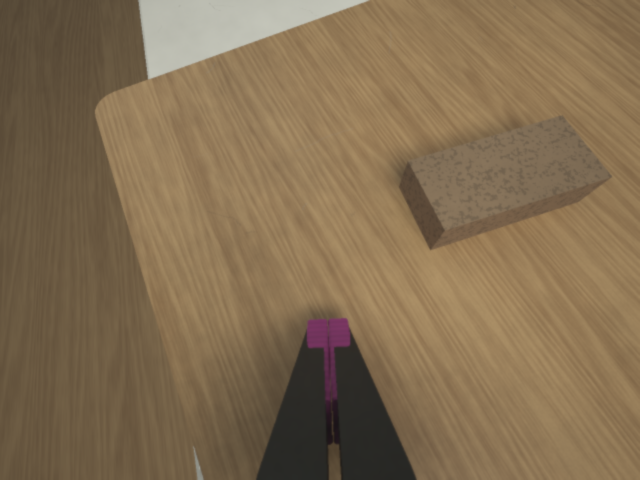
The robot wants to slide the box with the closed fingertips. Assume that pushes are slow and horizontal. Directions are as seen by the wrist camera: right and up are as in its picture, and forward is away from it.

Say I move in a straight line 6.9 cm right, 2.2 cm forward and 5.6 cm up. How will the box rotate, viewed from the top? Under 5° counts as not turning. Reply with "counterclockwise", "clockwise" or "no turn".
no turn

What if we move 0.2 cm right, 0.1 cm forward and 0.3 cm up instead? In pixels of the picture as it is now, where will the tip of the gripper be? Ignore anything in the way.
[333, 328]

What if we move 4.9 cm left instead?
[204, 338]
